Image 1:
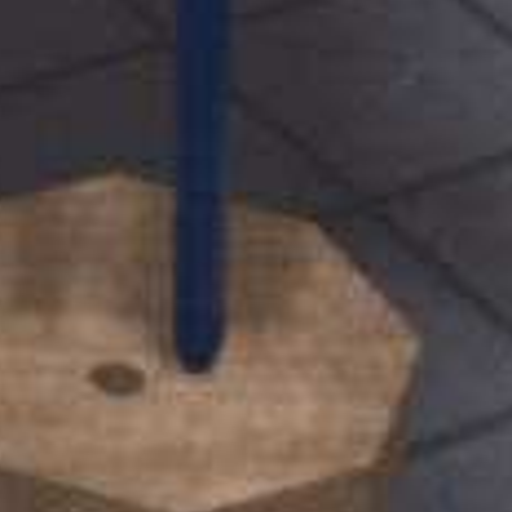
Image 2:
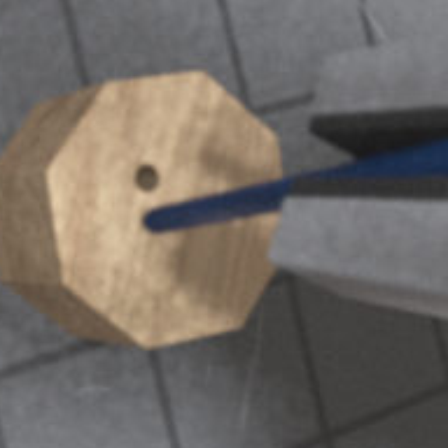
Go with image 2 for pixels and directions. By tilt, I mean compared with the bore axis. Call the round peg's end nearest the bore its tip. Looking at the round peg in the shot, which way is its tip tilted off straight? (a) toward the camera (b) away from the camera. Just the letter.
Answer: a
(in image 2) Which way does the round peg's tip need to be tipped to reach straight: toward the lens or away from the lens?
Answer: Away from the lens, by 2°.
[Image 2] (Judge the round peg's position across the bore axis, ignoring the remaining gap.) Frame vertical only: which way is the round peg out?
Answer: Toward the bottom
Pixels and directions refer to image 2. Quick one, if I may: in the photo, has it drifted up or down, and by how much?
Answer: Down, 6.7 mm
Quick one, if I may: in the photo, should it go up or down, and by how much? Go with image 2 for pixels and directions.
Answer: Up, 6.7 mm
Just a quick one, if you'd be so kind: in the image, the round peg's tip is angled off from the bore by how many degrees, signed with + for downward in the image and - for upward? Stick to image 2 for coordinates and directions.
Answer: +5°
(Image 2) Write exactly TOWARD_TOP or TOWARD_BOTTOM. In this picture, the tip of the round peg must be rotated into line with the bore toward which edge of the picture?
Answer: TOWARD_TOP
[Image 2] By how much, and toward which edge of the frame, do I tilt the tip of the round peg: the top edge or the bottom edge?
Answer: 5° toward the top edge
